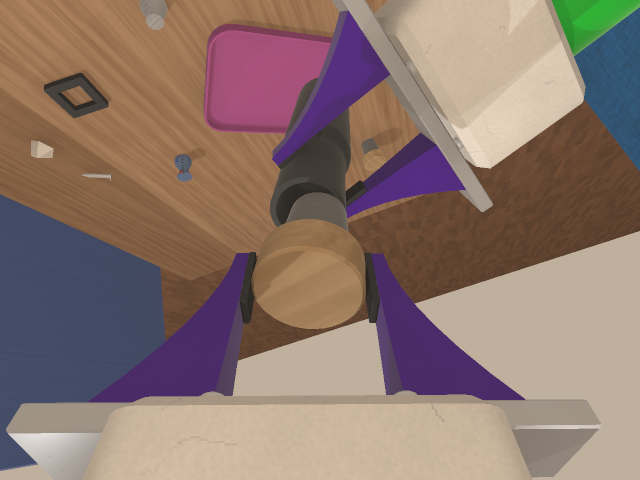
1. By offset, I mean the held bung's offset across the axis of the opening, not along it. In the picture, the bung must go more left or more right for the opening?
More left
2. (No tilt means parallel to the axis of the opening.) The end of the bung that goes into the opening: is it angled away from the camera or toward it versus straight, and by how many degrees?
Toward the camera, 2°
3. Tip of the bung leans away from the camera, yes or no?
No
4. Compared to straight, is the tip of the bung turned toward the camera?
Yes
